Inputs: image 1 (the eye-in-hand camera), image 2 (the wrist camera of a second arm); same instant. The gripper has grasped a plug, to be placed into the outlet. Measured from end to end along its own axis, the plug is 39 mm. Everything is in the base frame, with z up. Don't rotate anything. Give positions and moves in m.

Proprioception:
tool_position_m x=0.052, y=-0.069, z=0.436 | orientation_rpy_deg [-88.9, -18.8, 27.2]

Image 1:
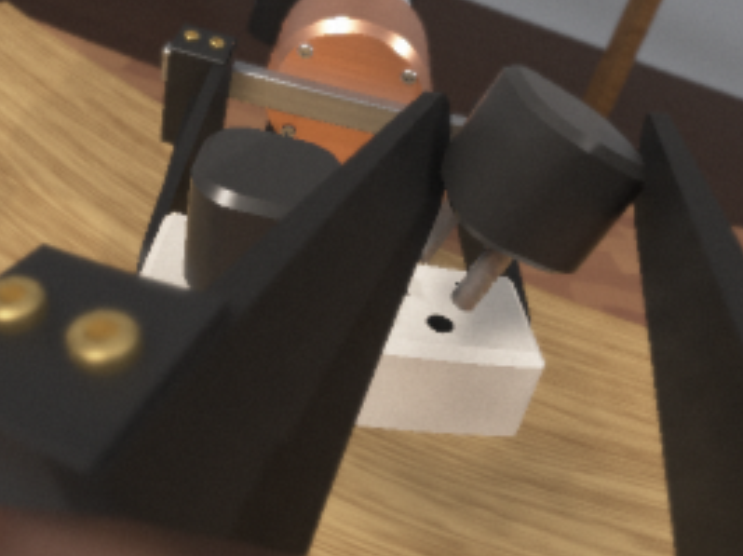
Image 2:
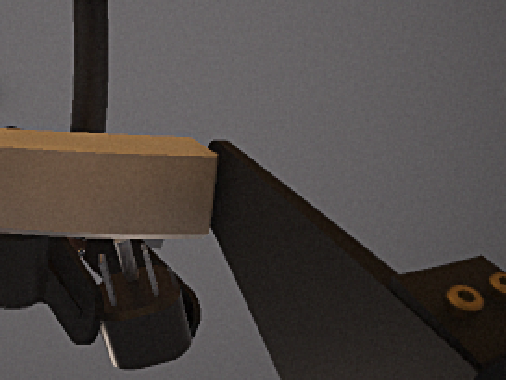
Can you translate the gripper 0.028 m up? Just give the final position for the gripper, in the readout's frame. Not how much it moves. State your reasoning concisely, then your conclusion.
Now at x=0.052, y=-0.069, z=0.436
Move by x=0.000, y=0.000, z=0.028
x: 0.052 + 0.000 = 0.052
y: -0.069 + 0.000 = -0.069
z: 0.436 + 0.028 = 0.464
So: x=0.052, y=-0.069, z=0.464
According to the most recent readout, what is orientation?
[-88.9, -18.8, 27.2]
